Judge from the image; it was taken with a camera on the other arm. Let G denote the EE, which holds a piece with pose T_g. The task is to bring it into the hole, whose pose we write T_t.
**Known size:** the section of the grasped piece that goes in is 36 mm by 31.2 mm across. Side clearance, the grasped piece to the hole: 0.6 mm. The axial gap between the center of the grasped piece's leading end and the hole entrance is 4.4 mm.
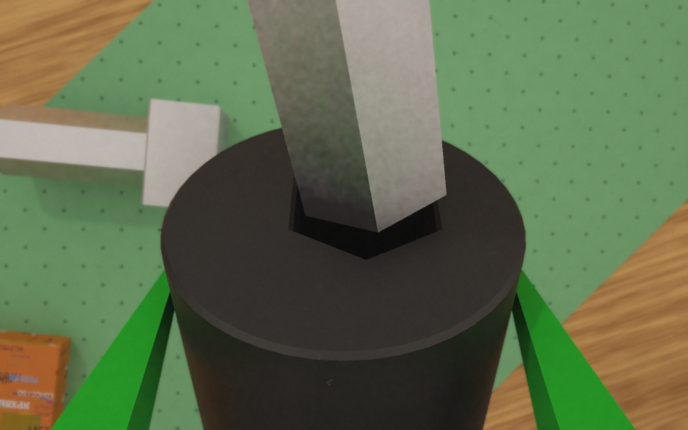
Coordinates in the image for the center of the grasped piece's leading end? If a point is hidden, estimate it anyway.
(373, 184)

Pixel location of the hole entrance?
(364, 201)

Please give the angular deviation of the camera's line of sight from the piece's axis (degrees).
53°

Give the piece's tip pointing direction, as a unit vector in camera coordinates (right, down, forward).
[0.17, 0.76, 0.63]

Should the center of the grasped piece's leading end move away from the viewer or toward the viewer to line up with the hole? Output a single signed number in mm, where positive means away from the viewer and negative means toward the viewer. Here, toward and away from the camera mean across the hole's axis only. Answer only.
-0.8

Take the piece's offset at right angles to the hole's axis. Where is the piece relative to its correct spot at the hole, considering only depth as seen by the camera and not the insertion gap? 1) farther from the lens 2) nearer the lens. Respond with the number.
1

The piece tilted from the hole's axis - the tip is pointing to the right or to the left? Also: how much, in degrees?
right, 10°

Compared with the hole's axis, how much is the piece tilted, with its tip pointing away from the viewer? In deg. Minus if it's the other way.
1

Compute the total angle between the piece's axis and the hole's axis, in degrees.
10°
